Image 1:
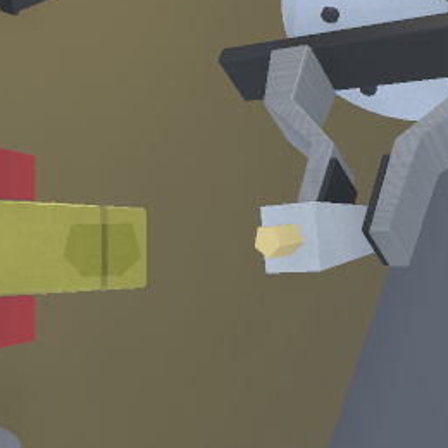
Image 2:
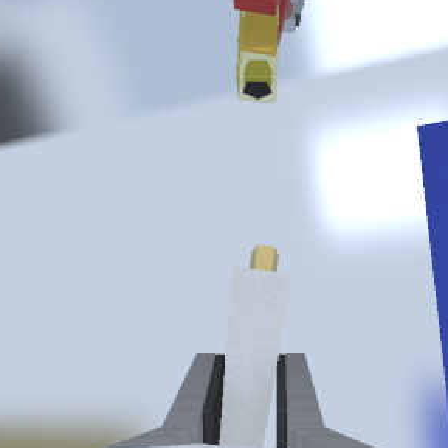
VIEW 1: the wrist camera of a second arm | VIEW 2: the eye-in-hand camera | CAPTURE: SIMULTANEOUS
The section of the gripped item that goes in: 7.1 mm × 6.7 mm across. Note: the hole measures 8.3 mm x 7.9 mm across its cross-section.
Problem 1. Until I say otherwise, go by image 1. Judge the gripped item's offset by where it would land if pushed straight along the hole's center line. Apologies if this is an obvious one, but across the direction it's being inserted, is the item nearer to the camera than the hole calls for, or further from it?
further
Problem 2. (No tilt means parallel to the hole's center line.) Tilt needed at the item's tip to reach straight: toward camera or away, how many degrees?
Toward, 5°
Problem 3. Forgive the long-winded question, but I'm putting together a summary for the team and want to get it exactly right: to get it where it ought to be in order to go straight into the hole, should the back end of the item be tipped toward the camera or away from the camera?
Away
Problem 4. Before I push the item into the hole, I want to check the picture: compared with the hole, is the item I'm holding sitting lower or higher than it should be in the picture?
higher
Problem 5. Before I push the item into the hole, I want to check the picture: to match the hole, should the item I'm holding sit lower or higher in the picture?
lower
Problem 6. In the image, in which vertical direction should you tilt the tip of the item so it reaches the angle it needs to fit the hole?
Up
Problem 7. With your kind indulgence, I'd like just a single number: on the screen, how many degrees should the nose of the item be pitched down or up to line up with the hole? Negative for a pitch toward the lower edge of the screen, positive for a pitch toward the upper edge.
+5°
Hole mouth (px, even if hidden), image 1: (119, 247)
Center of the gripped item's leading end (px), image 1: (266, 241)
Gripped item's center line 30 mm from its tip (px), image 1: (344, 231)
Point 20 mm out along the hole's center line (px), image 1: (195, 247)
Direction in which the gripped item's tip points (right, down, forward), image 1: [-0.65, 0.08, -0.75]
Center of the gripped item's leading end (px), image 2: (265, 249)
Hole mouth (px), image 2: (257, 90)
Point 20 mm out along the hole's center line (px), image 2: (255, 150)
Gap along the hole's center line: 49.5 mm
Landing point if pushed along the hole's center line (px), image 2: (269, 87)
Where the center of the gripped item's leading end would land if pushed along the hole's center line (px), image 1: (102, 239)
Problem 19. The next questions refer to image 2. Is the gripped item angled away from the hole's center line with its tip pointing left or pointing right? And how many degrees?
Right, 5 degrees
